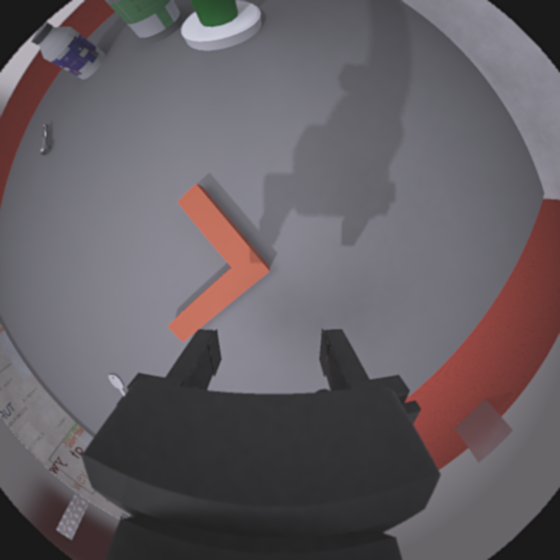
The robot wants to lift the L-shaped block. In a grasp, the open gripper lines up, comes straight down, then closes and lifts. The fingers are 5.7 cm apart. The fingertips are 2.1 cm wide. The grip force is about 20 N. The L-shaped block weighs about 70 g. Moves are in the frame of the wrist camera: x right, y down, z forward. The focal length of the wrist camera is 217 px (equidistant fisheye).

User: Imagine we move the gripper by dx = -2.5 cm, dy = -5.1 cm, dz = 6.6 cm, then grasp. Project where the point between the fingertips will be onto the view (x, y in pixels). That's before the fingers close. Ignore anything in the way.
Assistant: [244, 262]

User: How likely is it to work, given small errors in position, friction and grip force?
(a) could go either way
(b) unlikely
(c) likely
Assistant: c

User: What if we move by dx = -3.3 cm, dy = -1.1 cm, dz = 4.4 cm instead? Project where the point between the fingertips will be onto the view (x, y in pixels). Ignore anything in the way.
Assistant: [228, 313]

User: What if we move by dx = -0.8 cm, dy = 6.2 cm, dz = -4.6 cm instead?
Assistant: [251, 484]

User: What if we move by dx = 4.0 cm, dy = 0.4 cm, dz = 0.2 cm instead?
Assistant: [338, 349]

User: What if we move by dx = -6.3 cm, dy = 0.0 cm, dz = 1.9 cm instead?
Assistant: [179, 332]
